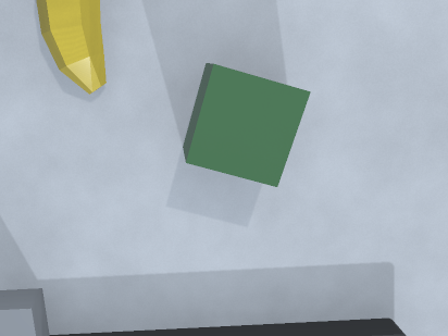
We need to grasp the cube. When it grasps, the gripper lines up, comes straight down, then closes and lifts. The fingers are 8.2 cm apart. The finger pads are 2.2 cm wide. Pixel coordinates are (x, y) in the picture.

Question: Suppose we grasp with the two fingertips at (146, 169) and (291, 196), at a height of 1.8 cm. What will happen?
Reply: It slips out as the fingers close.
